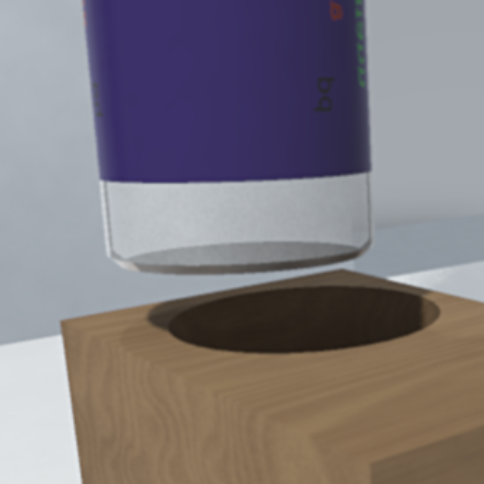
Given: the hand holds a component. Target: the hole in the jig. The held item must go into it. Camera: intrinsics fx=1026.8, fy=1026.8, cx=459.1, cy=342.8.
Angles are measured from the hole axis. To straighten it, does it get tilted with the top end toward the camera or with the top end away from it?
Top toward
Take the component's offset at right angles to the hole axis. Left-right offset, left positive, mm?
11.2 mm
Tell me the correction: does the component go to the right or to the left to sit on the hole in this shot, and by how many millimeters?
To the right, 11.2 millimeters
